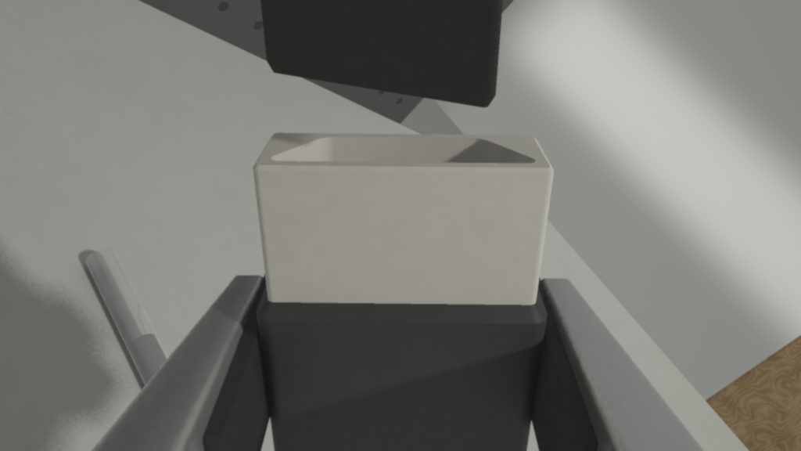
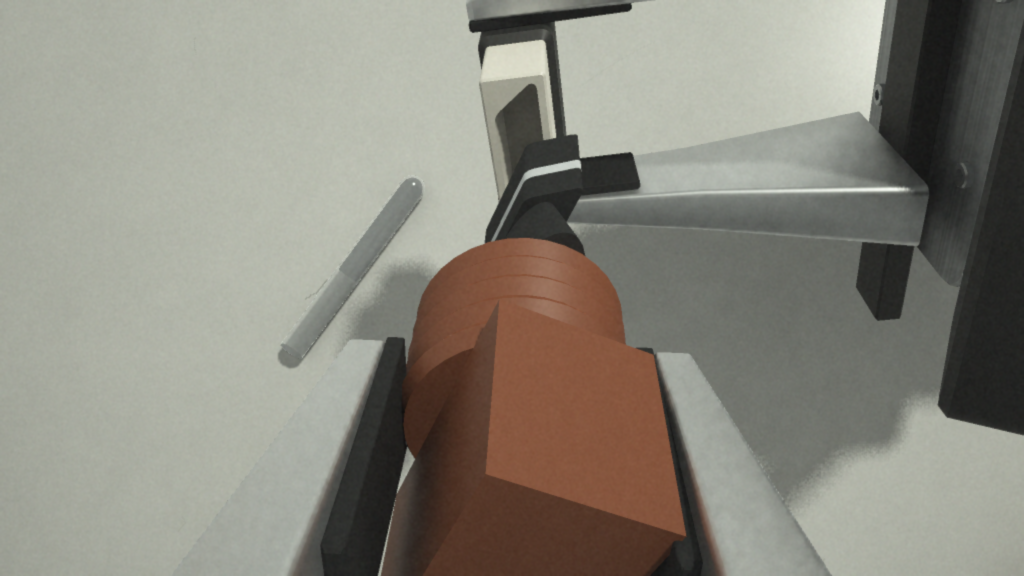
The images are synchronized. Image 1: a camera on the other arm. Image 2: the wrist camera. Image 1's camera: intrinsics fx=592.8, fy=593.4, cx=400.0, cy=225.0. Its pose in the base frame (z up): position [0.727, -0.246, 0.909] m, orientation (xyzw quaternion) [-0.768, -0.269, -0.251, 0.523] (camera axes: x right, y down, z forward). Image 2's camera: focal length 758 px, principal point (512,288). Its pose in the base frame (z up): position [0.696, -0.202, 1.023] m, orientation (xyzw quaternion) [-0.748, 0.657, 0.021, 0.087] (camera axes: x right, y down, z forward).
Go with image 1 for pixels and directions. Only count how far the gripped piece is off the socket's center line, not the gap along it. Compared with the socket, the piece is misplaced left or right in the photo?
Left

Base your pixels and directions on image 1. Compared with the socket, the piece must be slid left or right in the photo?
Right

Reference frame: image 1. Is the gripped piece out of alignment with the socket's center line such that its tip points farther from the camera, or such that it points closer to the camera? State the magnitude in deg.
0°

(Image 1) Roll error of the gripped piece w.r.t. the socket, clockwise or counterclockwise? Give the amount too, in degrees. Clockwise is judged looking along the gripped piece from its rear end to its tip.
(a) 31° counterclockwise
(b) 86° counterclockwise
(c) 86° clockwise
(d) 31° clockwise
d

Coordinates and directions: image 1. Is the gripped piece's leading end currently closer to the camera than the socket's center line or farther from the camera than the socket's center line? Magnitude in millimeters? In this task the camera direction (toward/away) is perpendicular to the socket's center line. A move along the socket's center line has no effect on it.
0.1 mm farther

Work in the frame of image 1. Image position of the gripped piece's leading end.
(385,81)

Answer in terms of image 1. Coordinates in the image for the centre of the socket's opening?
(403,149)

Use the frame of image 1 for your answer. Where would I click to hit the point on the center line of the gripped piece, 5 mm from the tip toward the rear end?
(385,33)

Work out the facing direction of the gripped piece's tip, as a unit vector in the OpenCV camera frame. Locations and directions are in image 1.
[0.00, 0.88, 0.47]

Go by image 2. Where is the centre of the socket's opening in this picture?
(523,163)

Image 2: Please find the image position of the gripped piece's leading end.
(524,194)

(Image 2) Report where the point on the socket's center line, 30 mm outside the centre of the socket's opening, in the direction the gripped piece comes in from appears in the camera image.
(519,256)

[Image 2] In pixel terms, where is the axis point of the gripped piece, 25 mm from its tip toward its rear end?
(520,279)

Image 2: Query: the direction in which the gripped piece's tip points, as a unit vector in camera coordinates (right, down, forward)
[0.03, -0.58, 0.81]

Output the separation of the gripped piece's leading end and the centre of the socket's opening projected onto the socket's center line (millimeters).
7.6

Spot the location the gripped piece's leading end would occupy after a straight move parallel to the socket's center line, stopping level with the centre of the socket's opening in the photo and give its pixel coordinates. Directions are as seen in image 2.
(525,174)

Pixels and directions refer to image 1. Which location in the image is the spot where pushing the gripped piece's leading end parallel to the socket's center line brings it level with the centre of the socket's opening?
(385,148)

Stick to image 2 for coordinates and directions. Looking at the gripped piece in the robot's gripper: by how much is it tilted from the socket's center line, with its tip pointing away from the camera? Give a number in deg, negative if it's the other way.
0
